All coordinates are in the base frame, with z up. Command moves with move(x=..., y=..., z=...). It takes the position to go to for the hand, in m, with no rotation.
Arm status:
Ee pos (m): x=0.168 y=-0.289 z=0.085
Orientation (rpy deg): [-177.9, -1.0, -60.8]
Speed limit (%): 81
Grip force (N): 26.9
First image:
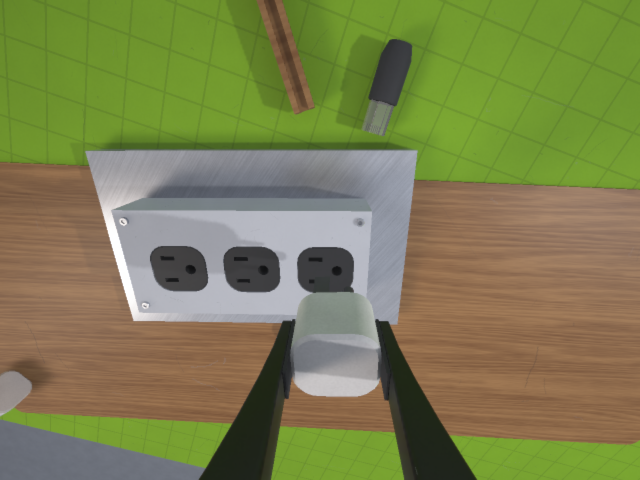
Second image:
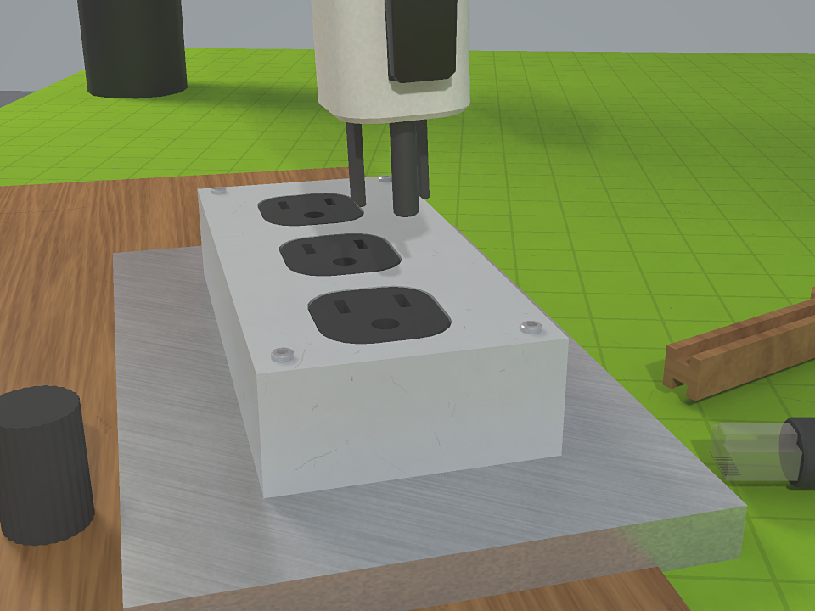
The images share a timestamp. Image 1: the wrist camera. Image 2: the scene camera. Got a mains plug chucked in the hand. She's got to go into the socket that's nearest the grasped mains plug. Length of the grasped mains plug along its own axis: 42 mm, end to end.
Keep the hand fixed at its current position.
move(x=0.168, y=-0.289, z=0.085)

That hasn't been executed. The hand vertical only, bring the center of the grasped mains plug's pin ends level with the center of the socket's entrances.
move(x=0.168, y=-0.289, z=0.062)
